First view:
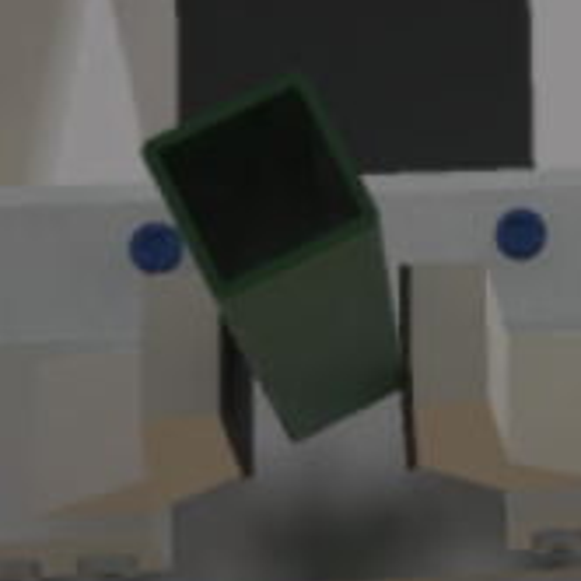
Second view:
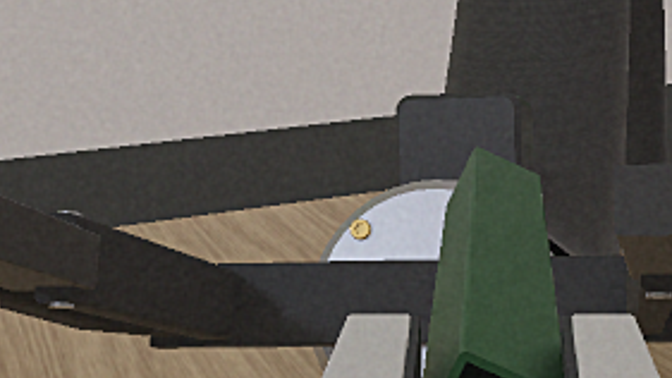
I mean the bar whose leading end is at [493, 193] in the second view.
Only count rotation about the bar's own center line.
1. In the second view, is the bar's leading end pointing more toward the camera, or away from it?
Away
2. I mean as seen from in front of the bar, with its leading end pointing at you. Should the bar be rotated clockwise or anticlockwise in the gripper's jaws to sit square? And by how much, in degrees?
25 deg clockwise
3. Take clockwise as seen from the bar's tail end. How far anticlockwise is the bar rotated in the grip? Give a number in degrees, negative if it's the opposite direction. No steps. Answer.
-25
